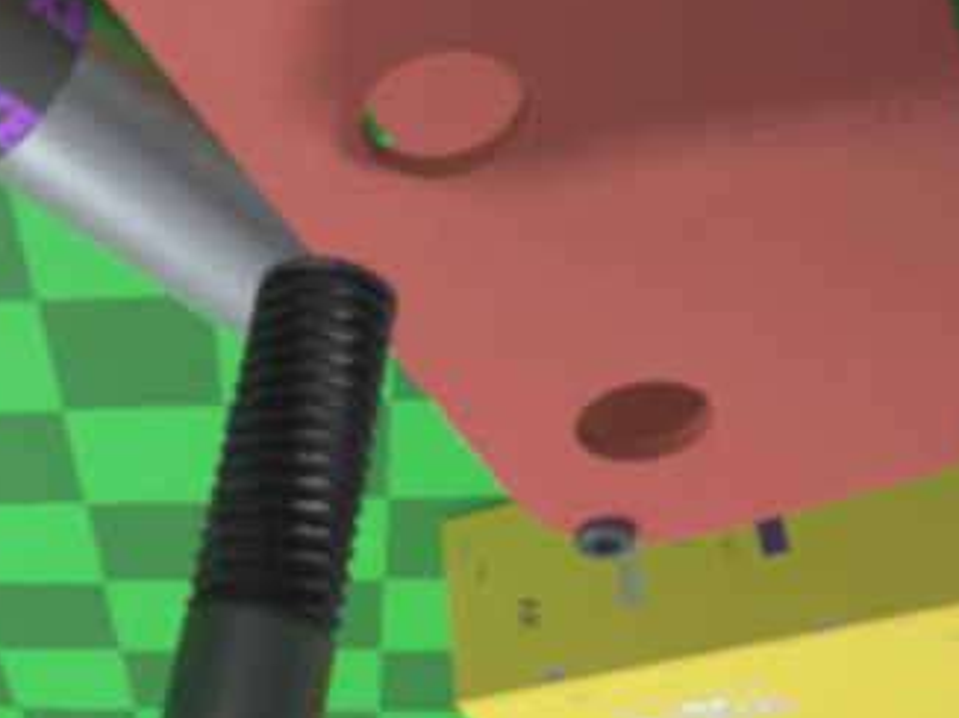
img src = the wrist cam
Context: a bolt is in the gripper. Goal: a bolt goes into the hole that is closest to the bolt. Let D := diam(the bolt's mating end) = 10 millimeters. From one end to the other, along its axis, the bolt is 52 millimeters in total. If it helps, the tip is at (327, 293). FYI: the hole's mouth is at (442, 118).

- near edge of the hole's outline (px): (441, 52)
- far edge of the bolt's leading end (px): (335, 329)
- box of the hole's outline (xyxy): [360, 51, 527, 178]
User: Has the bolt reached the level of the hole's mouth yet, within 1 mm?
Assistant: no
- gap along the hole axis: 13.2 mm
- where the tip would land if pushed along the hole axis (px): (324, 162)
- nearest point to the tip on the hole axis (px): (455, 251)
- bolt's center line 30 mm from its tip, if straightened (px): (338, 680)
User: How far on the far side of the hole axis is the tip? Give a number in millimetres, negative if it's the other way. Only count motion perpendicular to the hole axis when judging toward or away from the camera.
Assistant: +2.9
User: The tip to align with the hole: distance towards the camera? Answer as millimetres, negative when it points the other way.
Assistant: +2.9
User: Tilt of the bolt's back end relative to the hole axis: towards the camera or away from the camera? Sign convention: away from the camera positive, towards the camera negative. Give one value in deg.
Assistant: +11
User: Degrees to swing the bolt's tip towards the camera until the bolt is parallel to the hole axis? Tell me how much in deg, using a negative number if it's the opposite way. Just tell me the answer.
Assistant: -11
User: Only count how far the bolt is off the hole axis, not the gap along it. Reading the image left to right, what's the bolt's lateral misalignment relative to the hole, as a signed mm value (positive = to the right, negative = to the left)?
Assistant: -8.5 mm
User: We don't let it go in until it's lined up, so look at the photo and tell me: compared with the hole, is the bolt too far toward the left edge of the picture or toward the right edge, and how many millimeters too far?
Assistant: Toward the left edge, 8.5 mm
